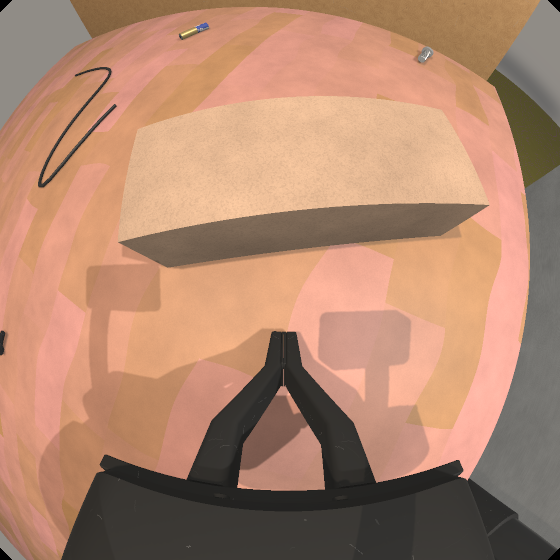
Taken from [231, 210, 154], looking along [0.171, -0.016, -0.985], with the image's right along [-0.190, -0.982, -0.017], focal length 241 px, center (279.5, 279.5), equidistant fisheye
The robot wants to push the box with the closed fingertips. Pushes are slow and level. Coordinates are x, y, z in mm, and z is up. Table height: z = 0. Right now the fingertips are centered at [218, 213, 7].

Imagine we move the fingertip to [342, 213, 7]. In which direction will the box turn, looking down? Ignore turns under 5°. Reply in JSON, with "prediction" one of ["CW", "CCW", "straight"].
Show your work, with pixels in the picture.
The push goes from [283, 343] to [250, 168].
In the picture, it goes mostly up.
The center of mass is at [309, 172]. Projected to the push's height, it's at [306, 190].
The push's line passes left of the center of mass.
Pushing up, left of the center of mass, turns it clockwise.
Answer: {"prediction": "CW"}
